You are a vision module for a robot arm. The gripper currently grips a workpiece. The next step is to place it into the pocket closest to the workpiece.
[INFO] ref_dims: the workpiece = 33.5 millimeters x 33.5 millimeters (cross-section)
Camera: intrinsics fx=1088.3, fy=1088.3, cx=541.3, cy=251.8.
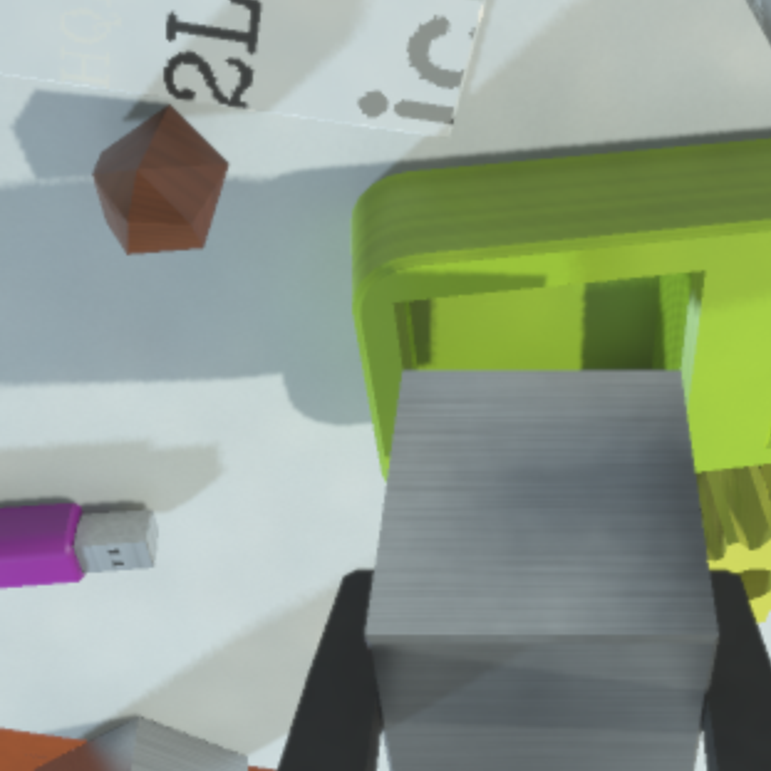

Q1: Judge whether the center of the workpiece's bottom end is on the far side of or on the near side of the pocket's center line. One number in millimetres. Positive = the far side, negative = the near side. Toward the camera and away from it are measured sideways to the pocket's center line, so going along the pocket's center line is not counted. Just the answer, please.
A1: -4.7
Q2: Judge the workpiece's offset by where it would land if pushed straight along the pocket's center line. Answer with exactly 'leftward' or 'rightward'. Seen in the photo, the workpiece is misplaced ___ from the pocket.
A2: leftward
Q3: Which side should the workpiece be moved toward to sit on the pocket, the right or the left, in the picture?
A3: right
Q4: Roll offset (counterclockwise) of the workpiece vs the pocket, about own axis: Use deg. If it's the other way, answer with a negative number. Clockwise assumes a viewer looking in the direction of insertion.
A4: -1
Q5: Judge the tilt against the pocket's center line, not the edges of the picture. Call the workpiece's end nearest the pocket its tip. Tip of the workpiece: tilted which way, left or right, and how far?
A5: 7° to the right
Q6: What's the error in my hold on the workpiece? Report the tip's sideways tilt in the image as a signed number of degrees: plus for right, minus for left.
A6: 7°
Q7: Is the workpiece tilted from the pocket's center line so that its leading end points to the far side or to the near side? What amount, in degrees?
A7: 5° to the far side
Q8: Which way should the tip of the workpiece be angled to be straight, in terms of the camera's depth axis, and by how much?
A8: Toward the camera, 5°
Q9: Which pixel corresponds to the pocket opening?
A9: (551, 388)
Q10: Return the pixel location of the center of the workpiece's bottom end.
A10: (541, 459)
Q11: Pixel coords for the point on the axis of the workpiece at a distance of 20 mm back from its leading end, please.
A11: (541, 592)
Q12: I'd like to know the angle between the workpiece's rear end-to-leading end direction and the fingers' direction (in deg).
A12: 0
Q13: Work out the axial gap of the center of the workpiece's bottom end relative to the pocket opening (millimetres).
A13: 15.4
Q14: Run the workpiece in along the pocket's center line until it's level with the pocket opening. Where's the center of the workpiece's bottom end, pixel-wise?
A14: (526, 371)
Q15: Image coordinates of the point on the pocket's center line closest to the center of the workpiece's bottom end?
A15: (568, 476)
